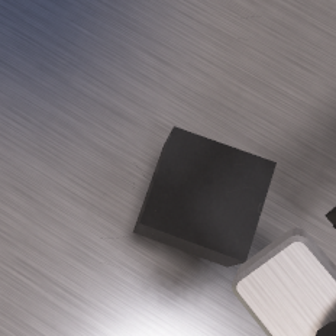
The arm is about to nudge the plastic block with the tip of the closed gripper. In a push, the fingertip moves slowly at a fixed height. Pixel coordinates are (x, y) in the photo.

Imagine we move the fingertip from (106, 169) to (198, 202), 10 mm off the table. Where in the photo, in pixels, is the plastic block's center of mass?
(201, 199)

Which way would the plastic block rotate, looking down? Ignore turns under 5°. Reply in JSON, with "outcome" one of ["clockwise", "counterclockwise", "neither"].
{"outcome": "neither"}
